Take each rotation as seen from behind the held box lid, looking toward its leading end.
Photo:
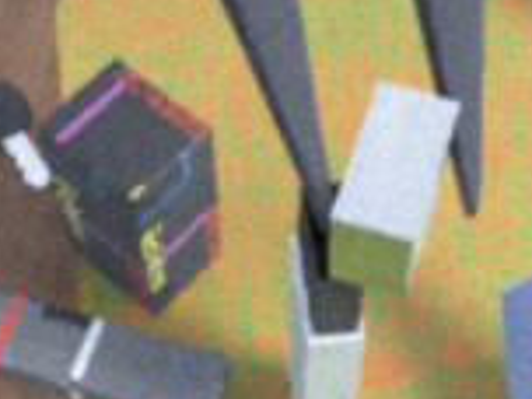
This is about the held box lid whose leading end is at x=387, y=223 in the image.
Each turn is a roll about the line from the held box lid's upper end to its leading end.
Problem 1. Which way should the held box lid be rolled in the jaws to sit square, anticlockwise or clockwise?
Anticlockwise
